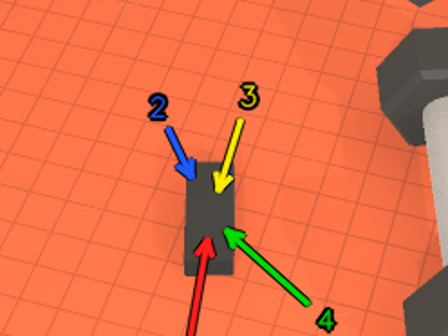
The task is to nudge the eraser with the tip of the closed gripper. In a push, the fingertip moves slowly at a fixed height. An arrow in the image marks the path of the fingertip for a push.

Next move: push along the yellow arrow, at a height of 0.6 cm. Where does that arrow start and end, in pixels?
From [240, 120] to [218, 189]

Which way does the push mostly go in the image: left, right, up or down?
down

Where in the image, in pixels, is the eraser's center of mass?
[210, 217]

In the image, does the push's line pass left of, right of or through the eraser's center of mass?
Through it

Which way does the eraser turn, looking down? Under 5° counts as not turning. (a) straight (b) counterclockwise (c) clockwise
a
